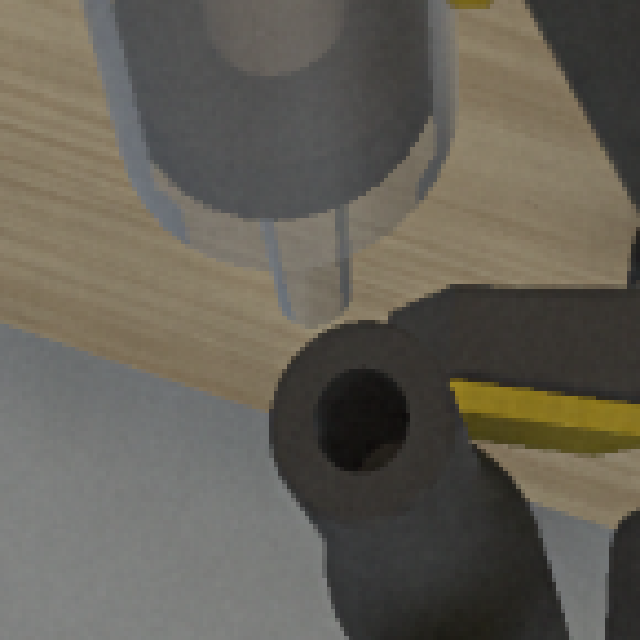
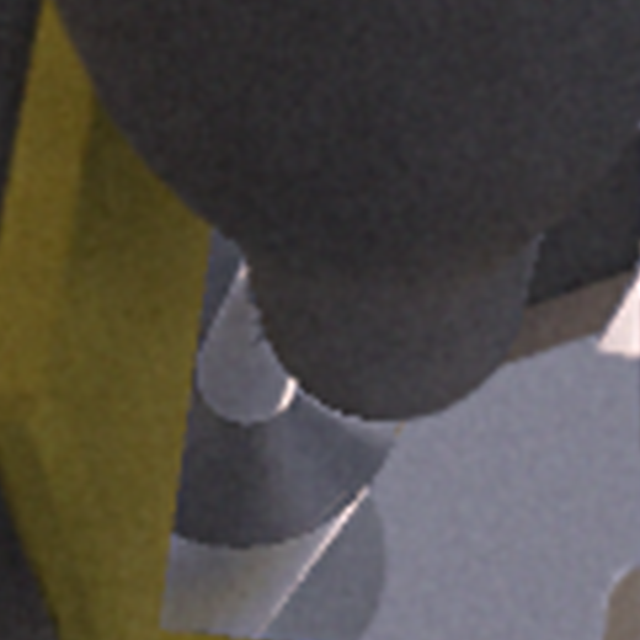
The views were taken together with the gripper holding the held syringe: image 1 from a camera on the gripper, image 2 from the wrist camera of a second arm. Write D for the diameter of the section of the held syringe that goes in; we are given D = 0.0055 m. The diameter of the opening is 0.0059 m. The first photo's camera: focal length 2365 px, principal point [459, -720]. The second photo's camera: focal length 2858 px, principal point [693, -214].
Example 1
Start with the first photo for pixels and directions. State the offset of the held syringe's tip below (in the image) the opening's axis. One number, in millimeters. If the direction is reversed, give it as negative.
-5.1
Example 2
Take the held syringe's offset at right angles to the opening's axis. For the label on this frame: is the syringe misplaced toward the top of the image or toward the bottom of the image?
Top
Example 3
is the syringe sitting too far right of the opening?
no
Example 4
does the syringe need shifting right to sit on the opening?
yes
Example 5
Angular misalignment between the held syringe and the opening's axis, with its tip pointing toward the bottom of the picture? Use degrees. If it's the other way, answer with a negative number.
7
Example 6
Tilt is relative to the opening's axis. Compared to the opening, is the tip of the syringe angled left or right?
Left.
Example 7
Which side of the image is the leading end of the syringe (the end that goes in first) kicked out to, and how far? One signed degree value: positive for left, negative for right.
4°
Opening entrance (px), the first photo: [361, 419]
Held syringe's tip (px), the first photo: [314, 289]
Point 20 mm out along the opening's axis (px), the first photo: [319, 338]
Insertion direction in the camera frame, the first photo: [0.08, 0.60, 0.80]
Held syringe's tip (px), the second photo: [289, 274]
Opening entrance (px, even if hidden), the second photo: [392, 288]
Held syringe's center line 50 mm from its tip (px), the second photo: [209, 464]
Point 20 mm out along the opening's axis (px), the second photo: [394, 361]
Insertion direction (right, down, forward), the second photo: [0.09, -0.35, -0.93]
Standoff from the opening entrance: 9.5 mm
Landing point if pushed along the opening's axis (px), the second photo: [280, 232]
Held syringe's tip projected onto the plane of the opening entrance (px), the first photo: [334, 330]
